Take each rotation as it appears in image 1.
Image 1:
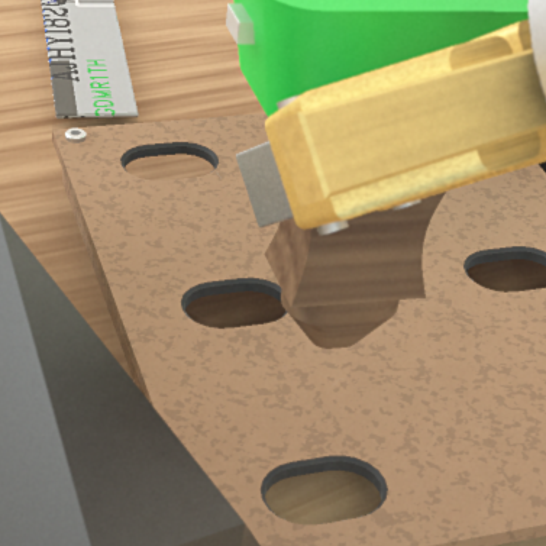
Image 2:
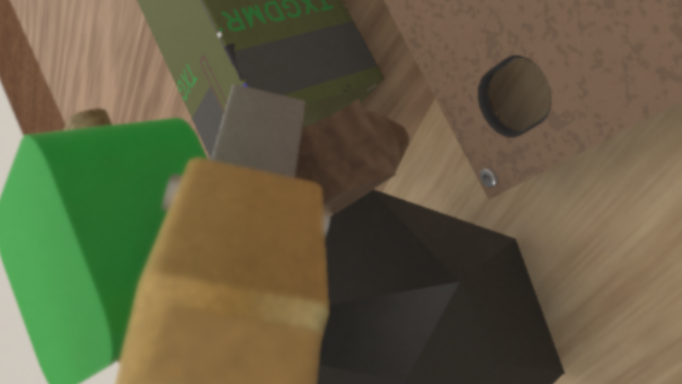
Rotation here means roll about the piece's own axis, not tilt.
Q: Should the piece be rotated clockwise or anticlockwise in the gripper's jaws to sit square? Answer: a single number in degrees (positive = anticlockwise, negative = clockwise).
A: +22.5
